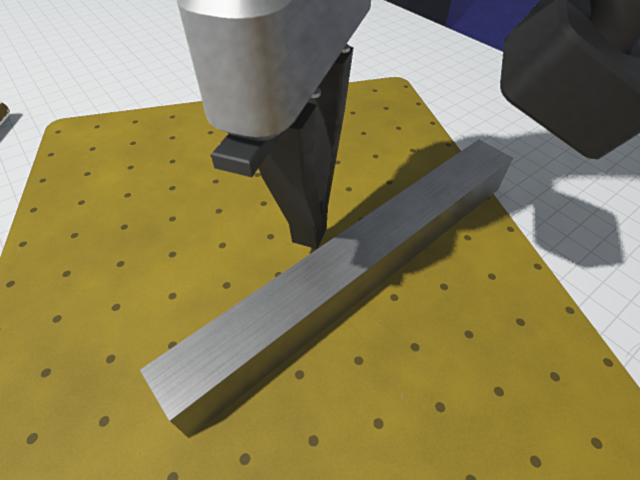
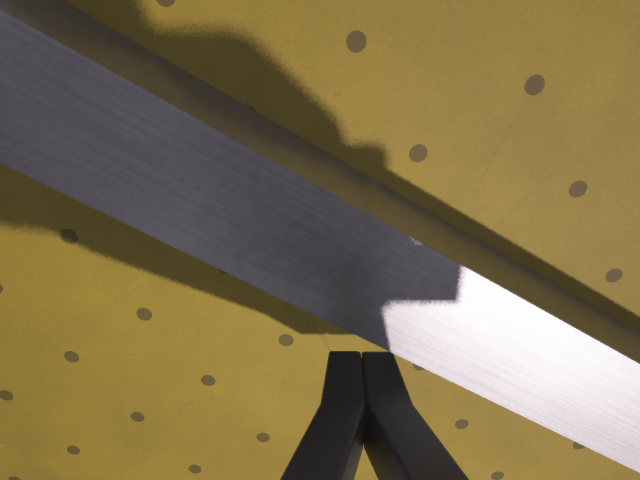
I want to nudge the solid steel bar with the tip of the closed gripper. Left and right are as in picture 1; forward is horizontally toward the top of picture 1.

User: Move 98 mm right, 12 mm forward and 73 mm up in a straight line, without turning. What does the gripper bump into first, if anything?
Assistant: The solid steel bar
